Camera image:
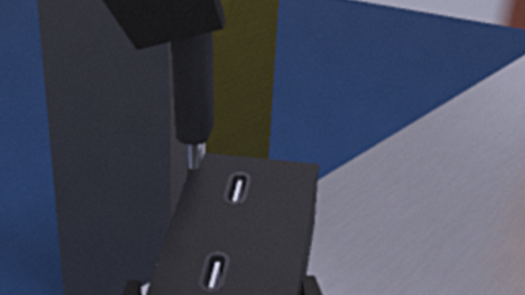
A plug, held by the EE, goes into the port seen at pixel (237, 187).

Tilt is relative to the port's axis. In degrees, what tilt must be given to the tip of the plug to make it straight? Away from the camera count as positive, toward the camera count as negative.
+6°

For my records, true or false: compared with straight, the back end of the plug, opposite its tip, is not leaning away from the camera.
False

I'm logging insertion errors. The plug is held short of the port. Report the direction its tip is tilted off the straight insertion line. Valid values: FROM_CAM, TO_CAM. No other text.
TO_CAM

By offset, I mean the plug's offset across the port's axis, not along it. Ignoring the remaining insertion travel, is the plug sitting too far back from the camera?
Yes.

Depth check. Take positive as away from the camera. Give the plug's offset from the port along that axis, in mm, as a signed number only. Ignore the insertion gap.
+6.5

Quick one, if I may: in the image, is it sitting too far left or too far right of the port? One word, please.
left

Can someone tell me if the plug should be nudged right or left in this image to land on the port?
It should be nudged right.
